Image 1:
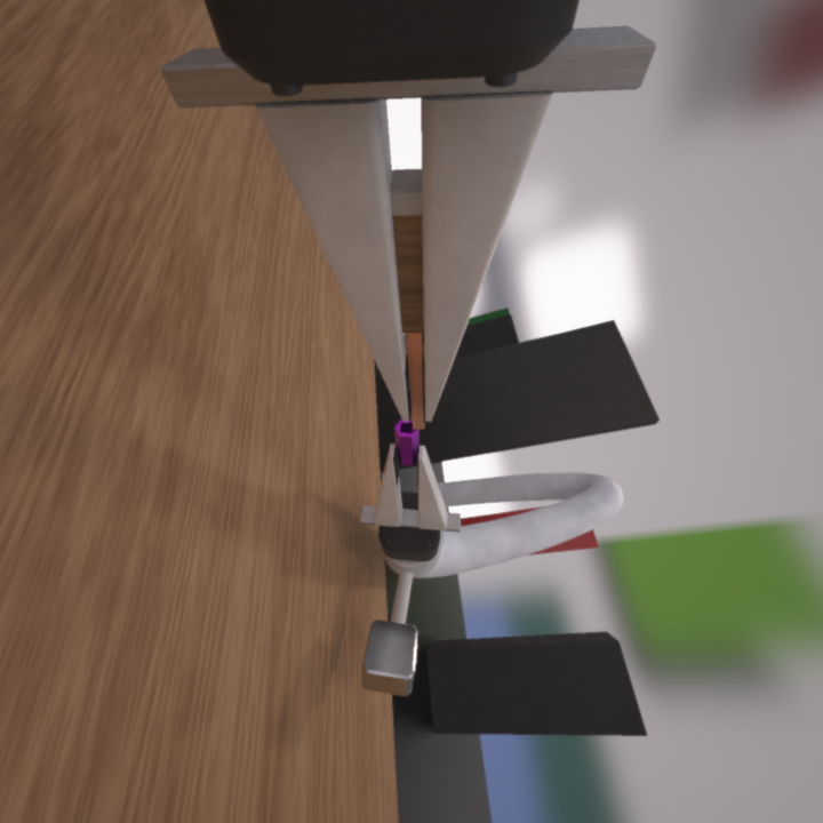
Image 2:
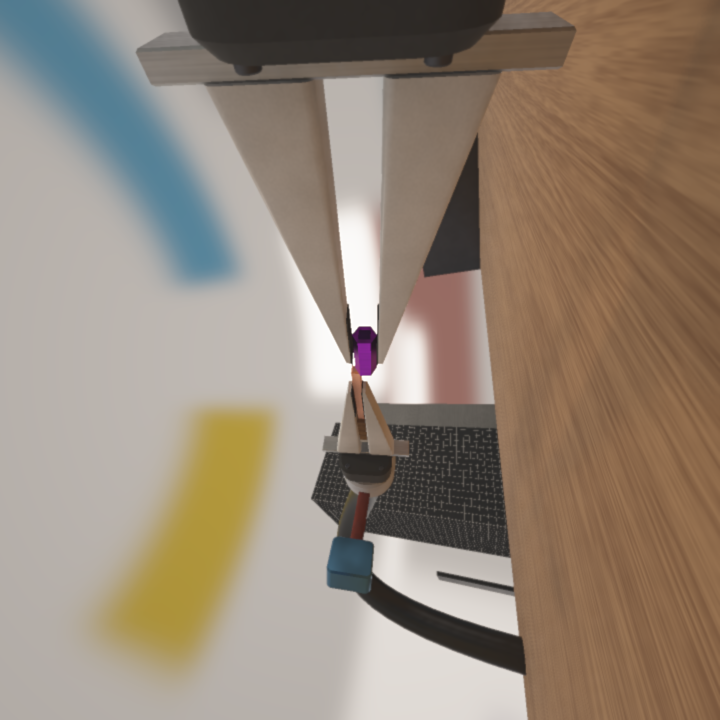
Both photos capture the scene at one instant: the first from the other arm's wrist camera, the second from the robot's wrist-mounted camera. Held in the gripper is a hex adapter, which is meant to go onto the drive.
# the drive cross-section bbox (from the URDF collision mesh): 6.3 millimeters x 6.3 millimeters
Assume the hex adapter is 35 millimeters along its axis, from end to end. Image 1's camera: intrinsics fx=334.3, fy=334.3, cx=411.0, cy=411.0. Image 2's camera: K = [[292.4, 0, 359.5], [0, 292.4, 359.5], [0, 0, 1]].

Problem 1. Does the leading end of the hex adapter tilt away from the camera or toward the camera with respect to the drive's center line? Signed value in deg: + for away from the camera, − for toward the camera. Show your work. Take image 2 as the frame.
Leading end at (366, 368)
30 mm back along its center line: (364, 339)
If it were straight, that would be at (363, 338)
The difference has a component of 1.6 px toward the camera
At about 1.4 px/mm, that's 1.6 / 1.4 = 1.1 mm
Its rear end leans asin(1.1 / 30) = 2° that way, so its leading end points away from the camera
=> 2
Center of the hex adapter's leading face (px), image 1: (406, 427)
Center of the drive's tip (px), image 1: (418, 425)
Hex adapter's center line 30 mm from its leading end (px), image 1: (407, 453)
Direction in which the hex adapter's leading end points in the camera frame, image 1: [-0.02, -0.58, -0.81]
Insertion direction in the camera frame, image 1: [-0.04, -0.56, -0.83]
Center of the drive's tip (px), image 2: (355, 368)
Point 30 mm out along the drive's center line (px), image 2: (351, 339)
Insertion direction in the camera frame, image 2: [0.06, 0.57, 0.82]
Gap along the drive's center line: 2.1 mm
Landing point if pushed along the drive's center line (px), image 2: (366, 369)
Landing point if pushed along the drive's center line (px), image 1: (406, 425)
